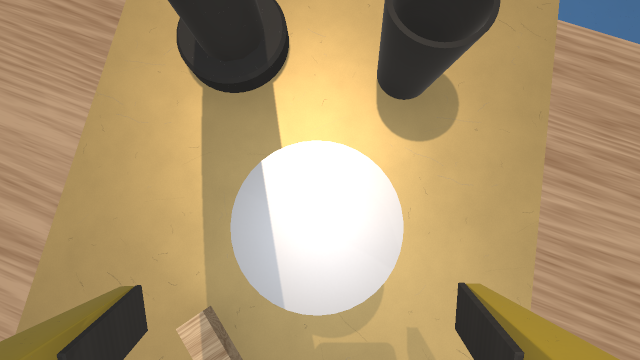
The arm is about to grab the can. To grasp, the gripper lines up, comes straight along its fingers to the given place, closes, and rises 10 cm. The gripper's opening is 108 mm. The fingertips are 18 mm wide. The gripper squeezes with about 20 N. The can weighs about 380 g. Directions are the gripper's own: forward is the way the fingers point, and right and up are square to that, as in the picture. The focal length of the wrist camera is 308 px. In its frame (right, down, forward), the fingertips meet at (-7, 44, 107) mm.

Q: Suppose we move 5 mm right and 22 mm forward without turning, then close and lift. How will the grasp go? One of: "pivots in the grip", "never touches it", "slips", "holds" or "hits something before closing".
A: slips

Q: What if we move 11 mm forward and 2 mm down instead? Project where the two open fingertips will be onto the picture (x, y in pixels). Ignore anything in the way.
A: (162, 294) and (443, 292)

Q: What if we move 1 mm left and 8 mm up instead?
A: (140, 287) and (455, 285)

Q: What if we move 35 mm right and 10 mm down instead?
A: (245, 333) and (554, 331)
